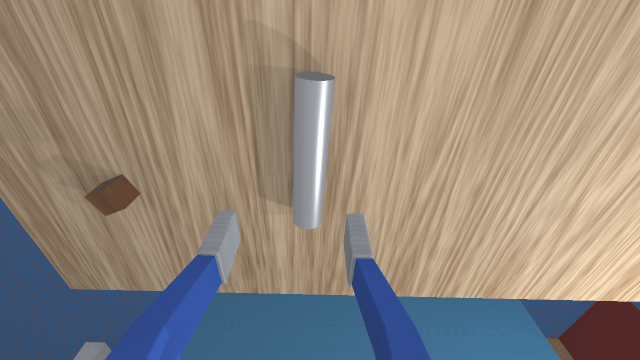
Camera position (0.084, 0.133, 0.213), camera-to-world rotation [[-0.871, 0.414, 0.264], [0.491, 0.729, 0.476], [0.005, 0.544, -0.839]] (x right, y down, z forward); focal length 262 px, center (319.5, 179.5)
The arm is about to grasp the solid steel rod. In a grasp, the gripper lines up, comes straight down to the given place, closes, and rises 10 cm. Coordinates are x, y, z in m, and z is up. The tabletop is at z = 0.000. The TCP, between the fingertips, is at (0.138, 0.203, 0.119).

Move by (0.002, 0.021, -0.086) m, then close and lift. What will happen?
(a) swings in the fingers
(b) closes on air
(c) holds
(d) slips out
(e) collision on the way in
b
